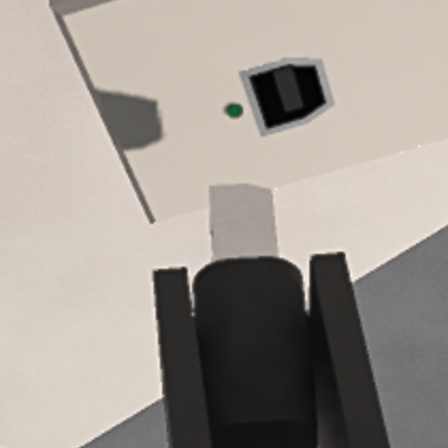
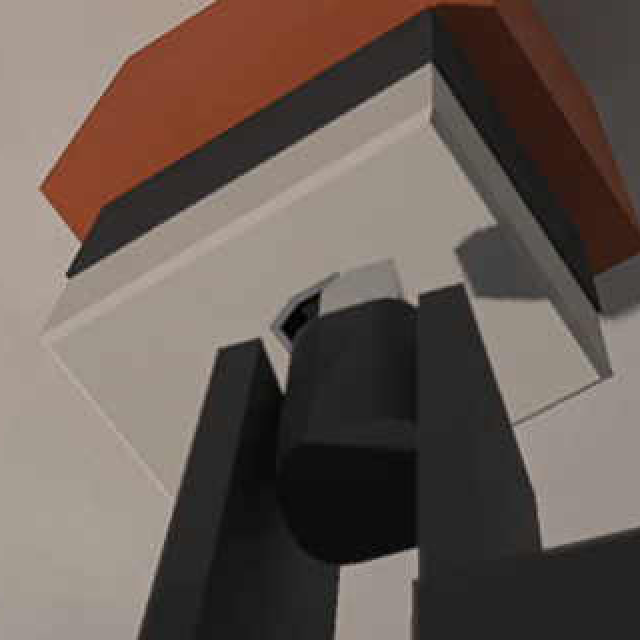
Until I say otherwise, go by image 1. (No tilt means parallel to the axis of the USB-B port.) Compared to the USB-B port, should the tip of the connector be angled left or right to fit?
Left.
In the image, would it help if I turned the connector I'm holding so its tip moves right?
No
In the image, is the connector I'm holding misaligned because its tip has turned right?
Yes
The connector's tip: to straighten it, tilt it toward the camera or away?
Away, by 4.4°.
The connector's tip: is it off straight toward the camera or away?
Toward, by 4.4°.
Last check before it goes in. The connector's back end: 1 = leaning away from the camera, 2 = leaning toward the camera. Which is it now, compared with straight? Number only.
1
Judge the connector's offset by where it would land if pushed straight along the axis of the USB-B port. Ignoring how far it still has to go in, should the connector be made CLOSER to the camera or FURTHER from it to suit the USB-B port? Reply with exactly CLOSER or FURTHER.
CLOSER
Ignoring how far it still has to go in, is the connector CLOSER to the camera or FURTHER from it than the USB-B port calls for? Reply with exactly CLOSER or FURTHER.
FURTHER
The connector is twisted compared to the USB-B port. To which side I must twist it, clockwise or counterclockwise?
Counterclockwise
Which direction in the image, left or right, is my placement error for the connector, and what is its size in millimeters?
Left, 8 mm
